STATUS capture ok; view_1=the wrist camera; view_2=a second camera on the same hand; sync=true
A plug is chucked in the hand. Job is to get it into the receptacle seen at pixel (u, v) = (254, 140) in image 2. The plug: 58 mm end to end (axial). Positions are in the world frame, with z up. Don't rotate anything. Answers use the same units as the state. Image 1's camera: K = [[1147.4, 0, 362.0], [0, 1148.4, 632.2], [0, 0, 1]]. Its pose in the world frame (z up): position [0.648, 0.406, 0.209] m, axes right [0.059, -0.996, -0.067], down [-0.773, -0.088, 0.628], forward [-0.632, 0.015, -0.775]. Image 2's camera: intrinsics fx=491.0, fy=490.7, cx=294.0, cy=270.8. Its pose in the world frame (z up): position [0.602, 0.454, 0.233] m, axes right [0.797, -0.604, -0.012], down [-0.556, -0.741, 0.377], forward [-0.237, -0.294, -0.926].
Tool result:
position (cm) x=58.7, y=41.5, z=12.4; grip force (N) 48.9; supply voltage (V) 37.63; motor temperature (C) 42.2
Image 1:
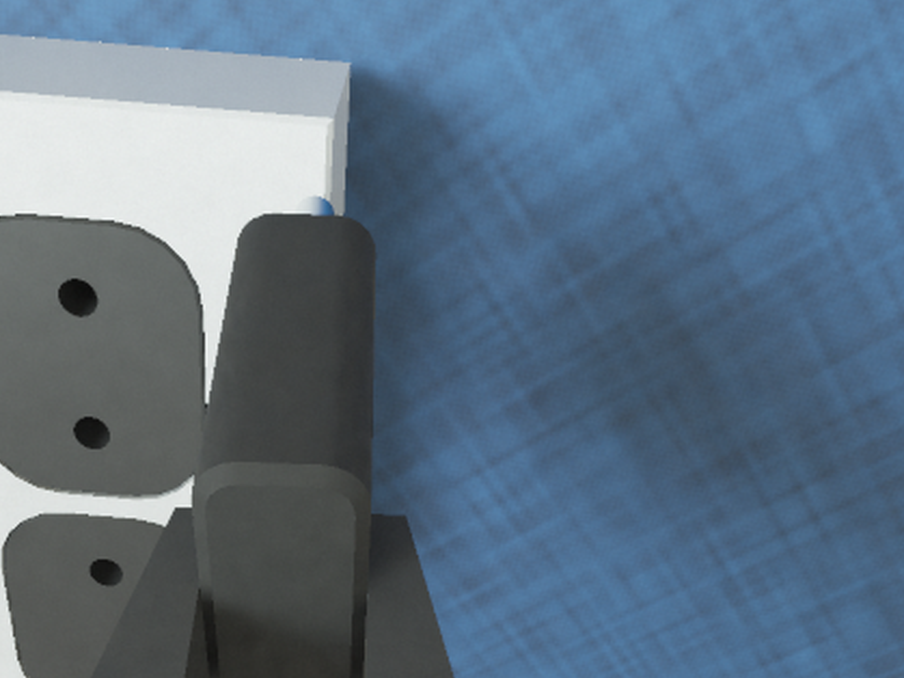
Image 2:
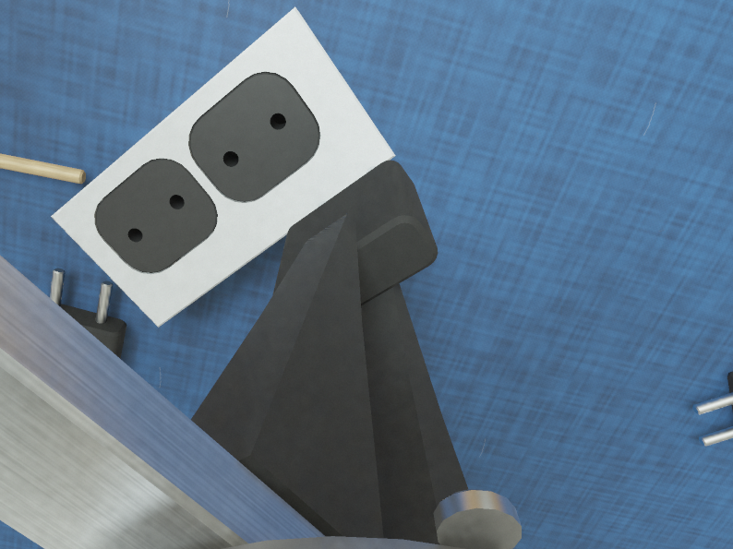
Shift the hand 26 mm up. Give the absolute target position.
x=58.7, y=41.5, z=15.0
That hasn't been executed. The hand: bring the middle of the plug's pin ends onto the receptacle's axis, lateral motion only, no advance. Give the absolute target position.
x=57.2, y=44.5, z=12.4
